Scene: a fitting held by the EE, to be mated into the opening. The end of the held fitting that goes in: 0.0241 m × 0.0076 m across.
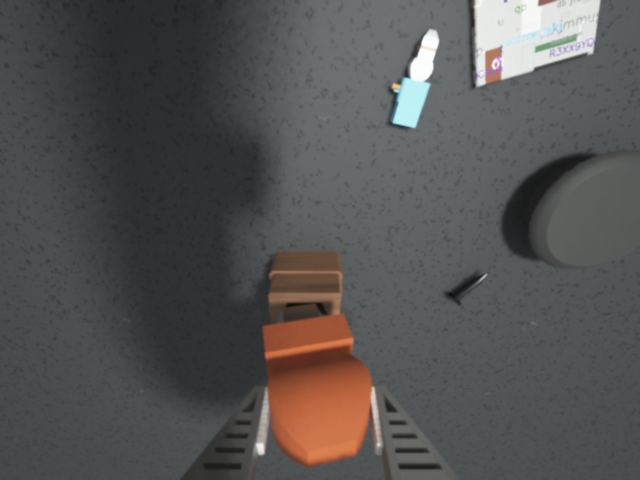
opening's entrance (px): [304, 309]
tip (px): [299, 311]
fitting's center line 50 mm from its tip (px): [319, 397]
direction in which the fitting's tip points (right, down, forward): [-0.21, -0.45, 0.87]
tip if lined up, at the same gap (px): [304, 314]
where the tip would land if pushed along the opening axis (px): [299, 306]
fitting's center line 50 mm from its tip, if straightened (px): [291, 401]
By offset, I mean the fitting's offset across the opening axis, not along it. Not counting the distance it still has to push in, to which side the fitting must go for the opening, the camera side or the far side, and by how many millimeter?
To the far side, 2 mm.
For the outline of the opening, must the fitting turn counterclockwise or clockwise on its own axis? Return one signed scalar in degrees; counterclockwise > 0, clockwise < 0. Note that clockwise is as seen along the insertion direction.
0
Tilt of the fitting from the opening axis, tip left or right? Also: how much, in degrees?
left, 12°
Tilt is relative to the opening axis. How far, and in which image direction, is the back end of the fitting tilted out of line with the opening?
12° to the right
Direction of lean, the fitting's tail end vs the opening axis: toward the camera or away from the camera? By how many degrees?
toward, 2°
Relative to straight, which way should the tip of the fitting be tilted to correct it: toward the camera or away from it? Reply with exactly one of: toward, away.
toward
